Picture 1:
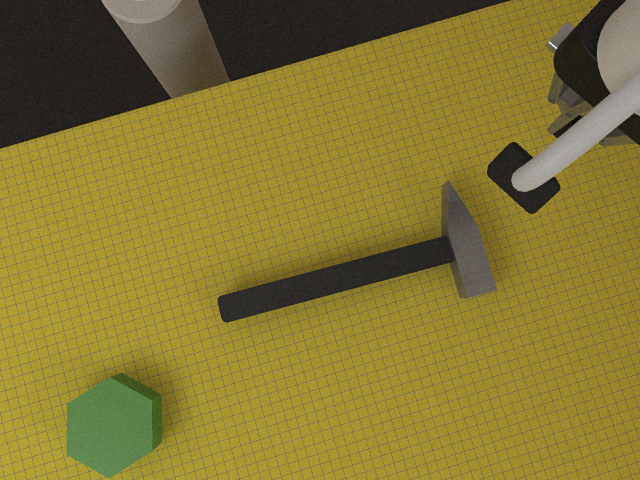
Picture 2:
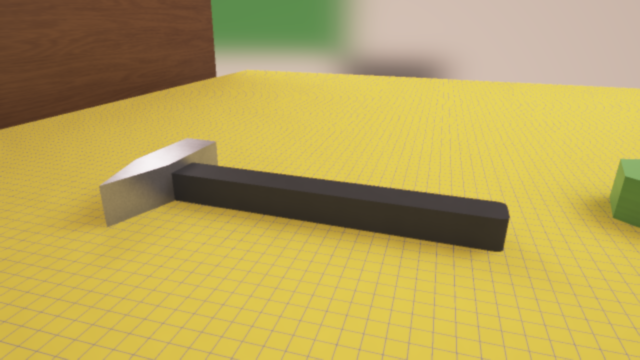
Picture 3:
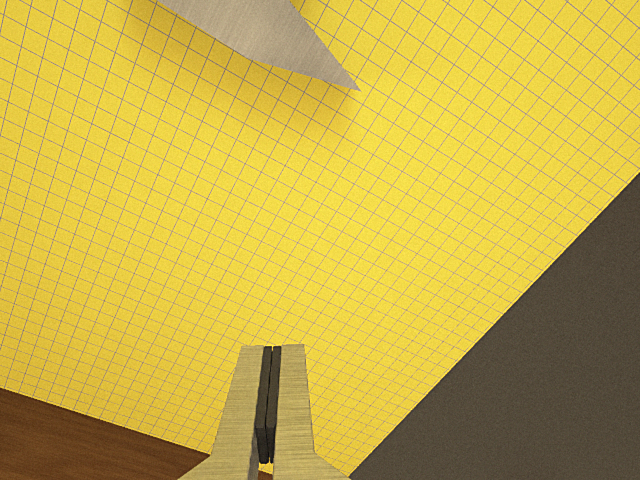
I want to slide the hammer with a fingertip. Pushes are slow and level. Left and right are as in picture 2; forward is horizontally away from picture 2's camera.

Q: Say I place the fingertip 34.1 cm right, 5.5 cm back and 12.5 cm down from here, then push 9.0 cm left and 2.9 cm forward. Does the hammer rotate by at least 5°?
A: No
